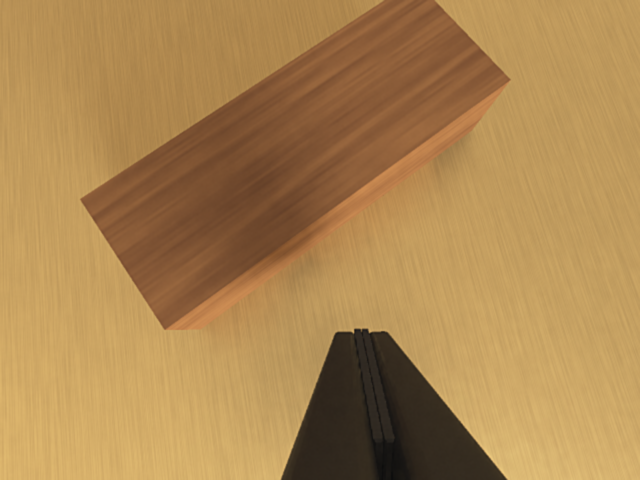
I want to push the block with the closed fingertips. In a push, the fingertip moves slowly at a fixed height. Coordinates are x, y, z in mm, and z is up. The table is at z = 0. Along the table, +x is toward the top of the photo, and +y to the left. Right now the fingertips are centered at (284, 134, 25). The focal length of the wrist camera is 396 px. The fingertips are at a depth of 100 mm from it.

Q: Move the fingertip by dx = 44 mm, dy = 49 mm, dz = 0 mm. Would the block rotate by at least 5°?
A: Yes

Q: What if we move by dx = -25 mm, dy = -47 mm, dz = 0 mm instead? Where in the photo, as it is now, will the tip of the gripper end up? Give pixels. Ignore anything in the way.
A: (559, 457)

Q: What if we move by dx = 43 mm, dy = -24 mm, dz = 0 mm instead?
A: (442, 190)
